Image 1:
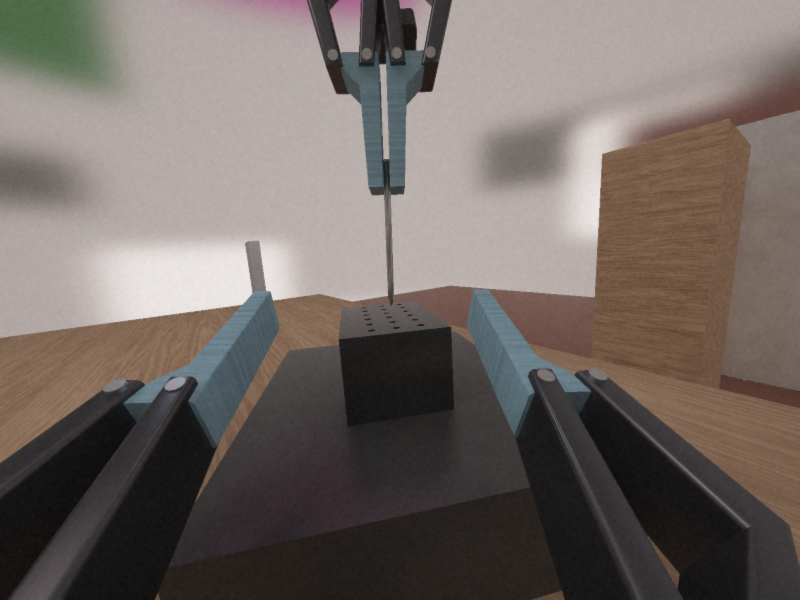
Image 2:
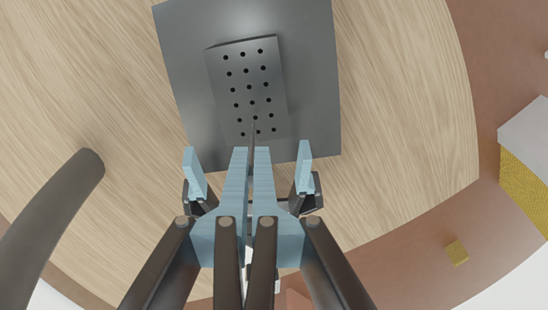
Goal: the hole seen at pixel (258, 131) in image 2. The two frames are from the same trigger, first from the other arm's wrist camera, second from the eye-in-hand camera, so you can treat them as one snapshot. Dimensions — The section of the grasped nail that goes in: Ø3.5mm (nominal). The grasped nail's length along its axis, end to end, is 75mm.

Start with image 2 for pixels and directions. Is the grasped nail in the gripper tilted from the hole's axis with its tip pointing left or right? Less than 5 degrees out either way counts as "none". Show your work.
Tip at (254, 121)
50 mm back along its center line: (252, 155)
If it were straight, that would be at (249, 156)
The difference has a component of 2.8 px right
At about 1.73 px/mm, that's 2.8 / 1.73 = 1.6 mm
Its rear end leans asin(1.6 / 50) = 2° that way, so its tip points left
So: none

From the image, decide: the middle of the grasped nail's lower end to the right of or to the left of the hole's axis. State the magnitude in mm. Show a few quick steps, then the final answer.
Tip at (254, 121), hole at (258, 131)
Gap along the axis ≈ 8.8 mm
Pushed straight in, it lands at (255, 117)
Its miss has a component of 4.8 px left
Scale that way ≈ 1.25 px/mm
Offset = 4.8 / 1.25 = 3.8 mm
So: 3.8 mm left

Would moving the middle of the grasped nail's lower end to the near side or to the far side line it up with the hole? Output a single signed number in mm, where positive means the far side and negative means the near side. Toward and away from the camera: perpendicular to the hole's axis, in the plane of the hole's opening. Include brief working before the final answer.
Image 2: tip at (254, 121), hole at (258, 131)
Image 1: tip at (391, 306), hole at (396, 327)
Let g be the gap along the axis, d the offset away from image 2's camera, and s the offset to the right in image 2
s ≈ -3.8 mm
In image 2 it looks -7.5 mm out along the axis: 0.44 g + 0.9 d + 0.02 s = -7.5
In image 1 it looks 11.8 mm out along the axis: 0.97 g - 0.26 d - 0.04 s = 11.8
Solving: g = 8.7 mm, d = -12.5 mm
So: 12.5
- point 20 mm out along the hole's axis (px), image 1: (393, 288)
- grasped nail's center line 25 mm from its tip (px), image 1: (389, 260)
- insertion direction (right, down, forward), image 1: [0.06, 0.98, 0.16]
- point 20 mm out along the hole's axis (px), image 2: (257, 143)
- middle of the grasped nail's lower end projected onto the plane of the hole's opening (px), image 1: (392, 321)

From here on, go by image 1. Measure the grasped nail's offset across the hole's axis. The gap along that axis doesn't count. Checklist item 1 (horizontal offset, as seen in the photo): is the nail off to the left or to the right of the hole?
Left

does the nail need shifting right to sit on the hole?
yes

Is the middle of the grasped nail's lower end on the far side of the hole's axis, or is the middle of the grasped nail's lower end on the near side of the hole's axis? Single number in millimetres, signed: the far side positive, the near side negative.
13.0
